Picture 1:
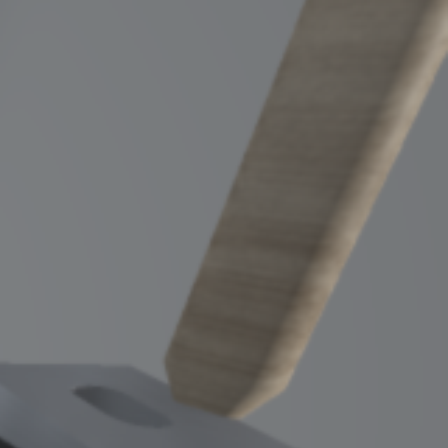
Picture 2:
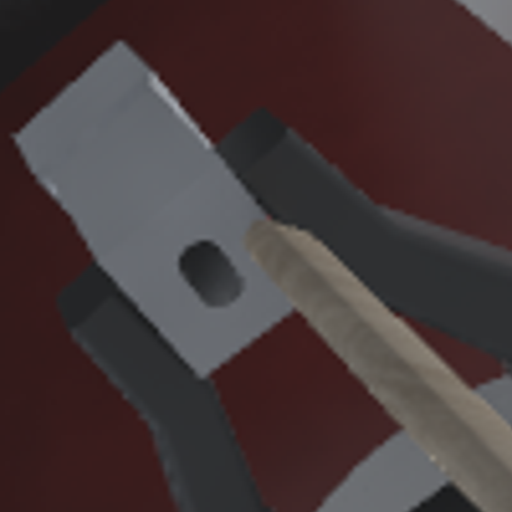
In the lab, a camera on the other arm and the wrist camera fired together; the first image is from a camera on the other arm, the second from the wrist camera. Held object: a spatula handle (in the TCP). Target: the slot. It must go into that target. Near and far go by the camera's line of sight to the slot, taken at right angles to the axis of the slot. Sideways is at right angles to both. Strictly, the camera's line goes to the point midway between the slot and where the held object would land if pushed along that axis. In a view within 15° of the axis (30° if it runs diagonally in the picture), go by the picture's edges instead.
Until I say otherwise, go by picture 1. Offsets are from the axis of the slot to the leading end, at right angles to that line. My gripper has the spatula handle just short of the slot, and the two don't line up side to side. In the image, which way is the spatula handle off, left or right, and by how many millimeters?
Right, 7.0 mm
